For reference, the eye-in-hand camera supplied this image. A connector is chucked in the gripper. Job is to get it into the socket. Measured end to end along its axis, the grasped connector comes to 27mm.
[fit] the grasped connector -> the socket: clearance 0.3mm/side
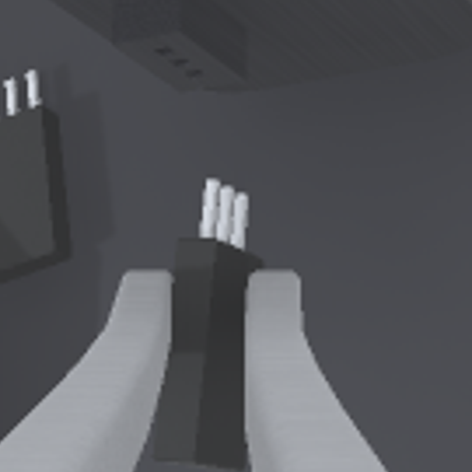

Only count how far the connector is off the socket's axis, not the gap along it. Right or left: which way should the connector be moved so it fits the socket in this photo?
left

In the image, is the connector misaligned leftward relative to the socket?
No

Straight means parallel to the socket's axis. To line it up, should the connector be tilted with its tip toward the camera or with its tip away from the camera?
Tilt it 7° with its tip away from the camera.

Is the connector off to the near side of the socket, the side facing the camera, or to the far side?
far

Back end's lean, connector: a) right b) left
b

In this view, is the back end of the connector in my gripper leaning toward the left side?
Yes

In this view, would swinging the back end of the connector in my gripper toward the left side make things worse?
Yes
